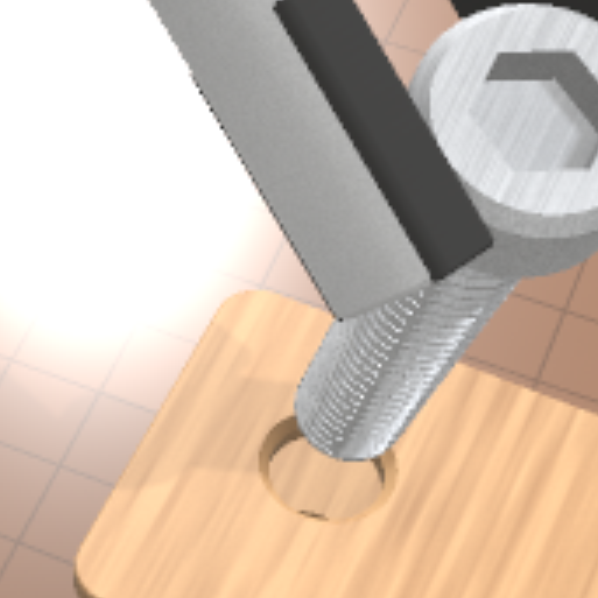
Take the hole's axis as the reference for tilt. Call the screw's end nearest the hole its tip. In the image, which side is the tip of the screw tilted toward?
Left
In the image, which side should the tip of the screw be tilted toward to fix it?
Right
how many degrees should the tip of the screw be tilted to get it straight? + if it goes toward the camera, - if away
+14°
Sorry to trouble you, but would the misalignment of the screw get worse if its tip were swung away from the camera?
Yes
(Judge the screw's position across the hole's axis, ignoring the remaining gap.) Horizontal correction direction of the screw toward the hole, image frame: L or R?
L
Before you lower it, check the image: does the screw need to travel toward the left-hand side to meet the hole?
Yes
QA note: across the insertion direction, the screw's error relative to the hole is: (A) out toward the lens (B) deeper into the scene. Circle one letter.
B
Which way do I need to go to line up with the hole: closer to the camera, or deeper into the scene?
Closer to the camera.
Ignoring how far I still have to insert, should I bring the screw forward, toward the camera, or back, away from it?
I should bring it forward.
